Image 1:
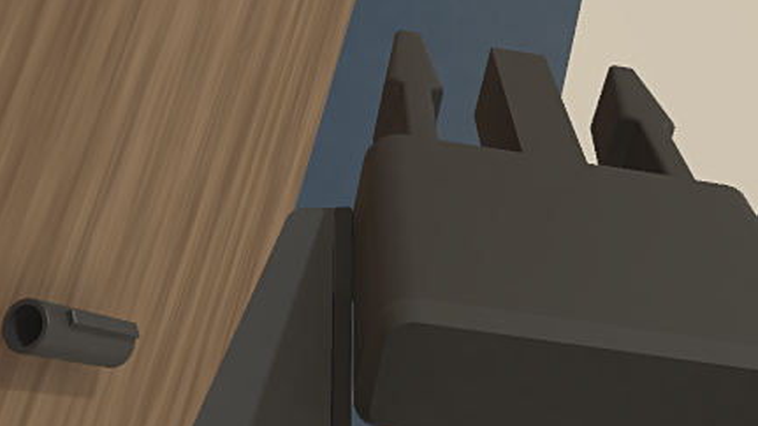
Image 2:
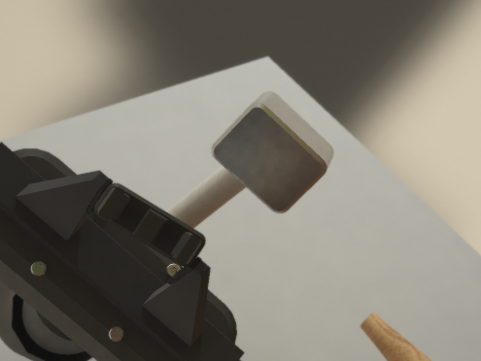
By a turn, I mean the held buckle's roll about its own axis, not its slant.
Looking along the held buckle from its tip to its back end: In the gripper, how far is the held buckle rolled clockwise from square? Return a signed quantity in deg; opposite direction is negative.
-10
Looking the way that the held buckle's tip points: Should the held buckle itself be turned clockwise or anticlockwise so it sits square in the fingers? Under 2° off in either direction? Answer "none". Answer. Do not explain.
Anticlockwise
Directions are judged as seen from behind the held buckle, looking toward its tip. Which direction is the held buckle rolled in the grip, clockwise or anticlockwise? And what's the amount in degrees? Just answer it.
10° clockwise
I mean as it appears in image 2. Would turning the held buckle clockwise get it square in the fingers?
Yes
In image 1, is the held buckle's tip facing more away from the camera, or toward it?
Away
